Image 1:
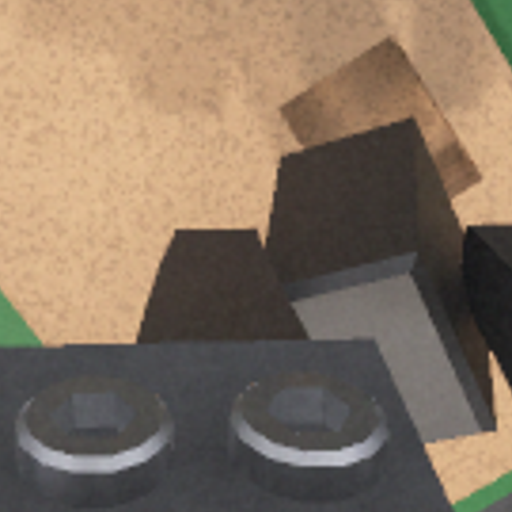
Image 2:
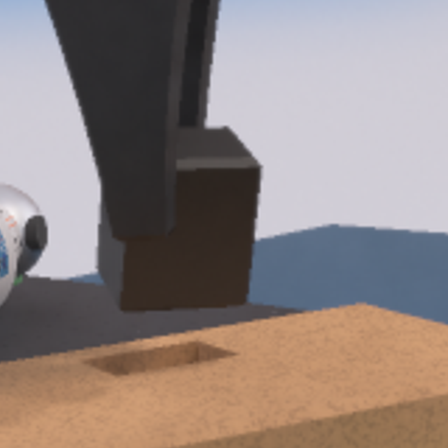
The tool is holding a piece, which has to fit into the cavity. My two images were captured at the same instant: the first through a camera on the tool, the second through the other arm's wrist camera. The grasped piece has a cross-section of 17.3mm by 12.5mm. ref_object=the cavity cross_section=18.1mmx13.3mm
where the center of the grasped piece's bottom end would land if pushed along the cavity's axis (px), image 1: [358, 170]
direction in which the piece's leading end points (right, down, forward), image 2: [-0.10, 0.86, 0.50]
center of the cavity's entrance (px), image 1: [381, 144]
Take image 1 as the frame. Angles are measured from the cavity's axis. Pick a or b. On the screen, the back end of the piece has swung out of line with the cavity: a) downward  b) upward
a
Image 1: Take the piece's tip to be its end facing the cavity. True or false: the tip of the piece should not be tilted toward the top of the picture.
True
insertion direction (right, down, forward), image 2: [0.07, 0.96, 0.25]
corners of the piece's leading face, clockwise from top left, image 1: [294, 156], [407, 122], [467, 261], [357, 288]
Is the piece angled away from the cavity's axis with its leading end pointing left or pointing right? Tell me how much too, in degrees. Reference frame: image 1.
right, 14 degrees
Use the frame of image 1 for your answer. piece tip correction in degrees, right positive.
-14
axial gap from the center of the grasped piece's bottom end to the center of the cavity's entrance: 9.3 mm
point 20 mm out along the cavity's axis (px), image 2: [146, 209]
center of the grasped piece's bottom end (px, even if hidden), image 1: [381, 209]
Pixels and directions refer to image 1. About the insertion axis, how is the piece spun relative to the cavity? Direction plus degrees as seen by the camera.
CW 9°
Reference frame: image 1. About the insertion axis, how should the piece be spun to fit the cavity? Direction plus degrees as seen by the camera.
CCW 9°
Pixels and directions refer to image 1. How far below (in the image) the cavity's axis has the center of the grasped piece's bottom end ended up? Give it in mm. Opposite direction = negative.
+2.7
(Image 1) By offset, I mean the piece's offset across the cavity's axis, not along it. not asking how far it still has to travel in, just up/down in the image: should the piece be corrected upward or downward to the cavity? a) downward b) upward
b
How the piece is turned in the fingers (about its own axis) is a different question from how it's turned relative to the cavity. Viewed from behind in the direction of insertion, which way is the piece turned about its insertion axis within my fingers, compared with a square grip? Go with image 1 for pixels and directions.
Anticlockwise
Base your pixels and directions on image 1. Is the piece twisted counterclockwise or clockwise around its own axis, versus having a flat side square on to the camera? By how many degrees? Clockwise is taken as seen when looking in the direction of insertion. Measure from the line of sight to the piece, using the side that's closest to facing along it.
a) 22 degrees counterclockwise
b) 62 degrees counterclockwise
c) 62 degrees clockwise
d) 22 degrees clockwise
a
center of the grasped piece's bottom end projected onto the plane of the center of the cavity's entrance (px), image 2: [175, 360]
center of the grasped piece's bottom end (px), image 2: [170, 291]
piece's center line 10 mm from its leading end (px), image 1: [379, 278]
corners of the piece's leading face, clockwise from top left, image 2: [104, 277], [213, 272], [237, 306], [124, 312]
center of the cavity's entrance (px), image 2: [158, 357]
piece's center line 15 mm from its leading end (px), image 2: [179, 186]
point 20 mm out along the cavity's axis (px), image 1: [442, 232]
